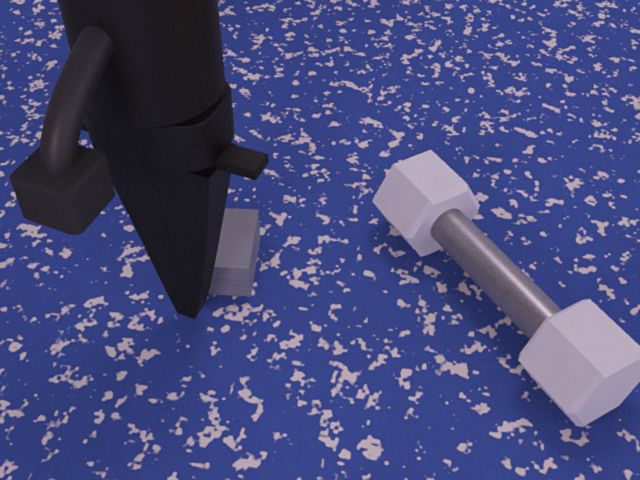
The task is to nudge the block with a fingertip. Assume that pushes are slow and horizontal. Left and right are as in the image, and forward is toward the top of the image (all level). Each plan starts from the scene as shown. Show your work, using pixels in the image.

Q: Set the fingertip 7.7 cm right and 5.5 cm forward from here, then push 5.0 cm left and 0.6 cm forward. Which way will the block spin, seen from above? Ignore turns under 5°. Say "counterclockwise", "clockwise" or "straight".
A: Center of mass: (227, 251)
Path: (322, 244) to (244, 237)
Looking along the push, its line passes 1.9 cm right of the center of mass.
Pushing on the right turns it counterclockwise.
Answer: counterclockwise

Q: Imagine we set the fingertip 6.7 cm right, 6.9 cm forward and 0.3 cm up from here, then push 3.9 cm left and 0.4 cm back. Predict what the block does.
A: Center of mass: (227, 251)
Path: (306, 224) to (246, 228)
Looking along the push, its line passes 2.1 cm right of the center of mass.
Pushing on the right turns it counterclockwise.
Answer: It slides, and turns counterclockwise by about 30° (seen from above).

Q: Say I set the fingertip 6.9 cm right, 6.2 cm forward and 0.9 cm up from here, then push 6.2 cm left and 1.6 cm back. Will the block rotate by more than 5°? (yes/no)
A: Center of mass: (227, 251)
Path: (309, 225) to (209, 243)
Looking along the push, its line passes 0.6 cm right of the center of mass.
Pushing on the right turns it counterclockwise.
Answer: yes

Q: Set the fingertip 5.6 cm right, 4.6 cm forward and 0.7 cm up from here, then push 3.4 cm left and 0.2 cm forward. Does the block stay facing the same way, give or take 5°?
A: Center of mass: (227, 251)
Path: (288, 246) to (234, 244)
Looking along the push, its line passes 0.5 cm right of the center of mass.
Pushing on the right turns it counterclockwise.
Answer: No

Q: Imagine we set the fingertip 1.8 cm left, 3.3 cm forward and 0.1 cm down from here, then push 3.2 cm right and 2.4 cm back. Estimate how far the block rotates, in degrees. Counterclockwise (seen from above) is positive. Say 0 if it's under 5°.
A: Center of mass: (227, 251)
Path: (169, 269) to (217, 299)
Looking along the push, its line passes 2.9 cm right of the center of mass.
Pushing on the right turns it counterclockwise.
Answer: 37
